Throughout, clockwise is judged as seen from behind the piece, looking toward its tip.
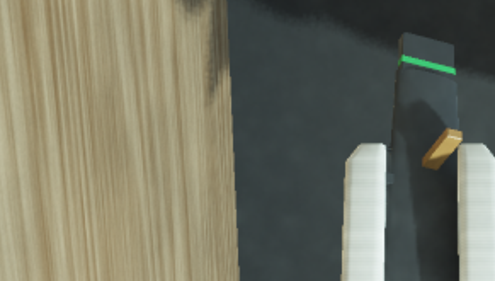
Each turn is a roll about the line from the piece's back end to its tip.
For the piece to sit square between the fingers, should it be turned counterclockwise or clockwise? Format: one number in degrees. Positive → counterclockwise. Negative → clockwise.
+22
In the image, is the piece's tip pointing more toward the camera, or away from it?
Away
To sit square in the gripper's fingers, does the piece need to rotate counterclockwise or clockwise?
Counterclockwise
